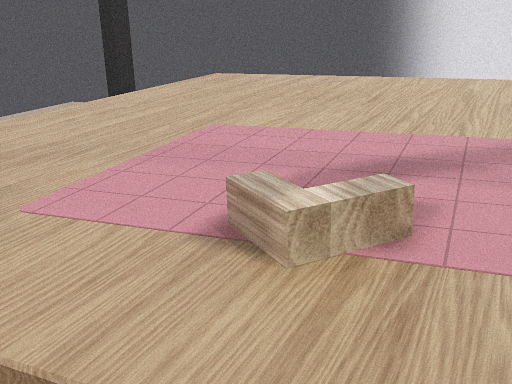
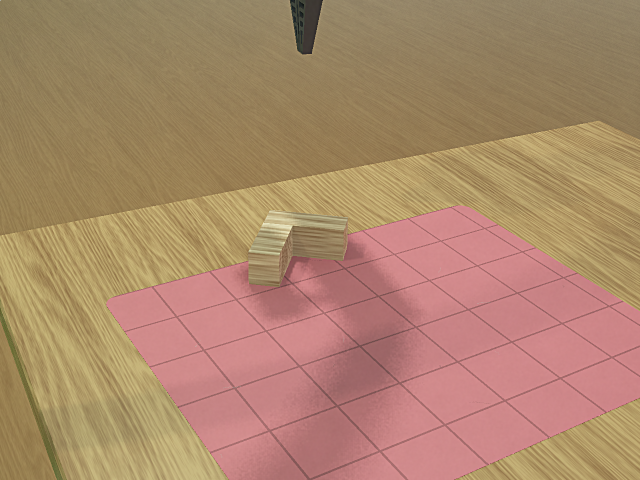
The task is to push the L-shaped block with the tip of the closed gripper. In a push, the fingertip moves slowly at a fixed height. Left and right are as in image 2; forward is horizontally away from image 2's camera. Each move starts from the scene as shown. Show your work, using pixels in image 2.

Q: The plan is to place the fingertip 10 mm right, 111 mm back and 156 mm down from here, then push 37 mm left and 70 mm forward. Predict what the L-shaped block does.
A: Center of mass: (291, 243)
Path: (312, 267) to (272, 229)
Looking along the push, its line passes 2 mm right of the center of mass.
The fingertip meets that side 52° from head-on, so it slides along it, and the force ends up right of the center of mass.
That turns it counterclockwise.
Answer: It slides, and turns counterclockwise by about 30° (seen from above).

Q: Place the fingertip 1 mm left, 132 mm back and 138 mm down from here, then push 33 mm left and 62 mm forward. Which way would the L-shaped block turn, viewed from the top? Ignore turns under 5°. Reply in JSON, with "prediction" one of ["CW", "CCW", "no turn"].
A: Center of mass: (291, 243)
Path: (299, 262) to (263, 227)
Looking along the push, its line passes 18 mm left of the center of mass.
Pushing on the left turns it clockwise.
Answer: {"prediction": "CW"}

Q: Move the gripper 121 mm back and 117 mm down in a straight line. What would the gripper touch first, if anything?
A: Path of the gripper's tip: (304, 52) to (301, 233)
Height above the table: 165 mm to 48 mm
Nothing is in the way.
Answer: Nothing

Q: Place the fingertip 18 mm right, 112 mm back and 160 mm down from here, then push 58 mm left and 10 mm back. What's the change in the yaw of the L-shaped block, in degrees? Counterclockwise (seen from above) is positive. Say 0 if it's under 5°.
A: Center of mass: (291, 243)
Path: (322, 273) to (254, 278)
Looking along the push, its line passes 37 mm left of the center of mass.
Pushing on the left turns it clockwise.
Answer: -30

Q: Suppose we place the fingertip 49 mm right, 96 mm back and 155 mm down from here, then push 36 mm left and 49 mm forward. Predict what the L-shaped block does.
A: Center of mass: (291, 243)
Path: (357, 258) to (315, 231)
Looking along the push, its line passes 37 mm right of the center of mass.
Pushing on the right turns it counterclockwise.
Answer: It slides, and turns counterclockwise by about 45° (seen from above).

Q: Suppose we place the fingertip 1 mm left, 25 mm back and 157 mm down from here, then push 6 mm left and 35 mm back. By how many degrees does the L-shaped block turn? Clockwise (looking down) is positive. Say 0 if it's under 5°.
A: Center of mass: (291, 243)
Path: (301, 223) to (293, 240)
Looking along the push, its line passes 1 mm right of the center of mass.
That leaves almost no lever to turn it.
Answer: 0

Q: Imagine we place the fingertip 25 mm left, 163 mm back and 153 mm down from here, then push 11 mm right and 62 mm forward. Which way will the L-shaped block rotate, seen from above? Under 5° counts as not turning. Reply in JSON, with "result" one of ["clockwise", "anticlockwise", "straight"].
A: Center of mass: (291, 243)
Path: (269, 297) to (285, 259)
The line of the push goes through the center of mass.
That leaves almost no lever to turn it.
Answer: {"result": "straight"}
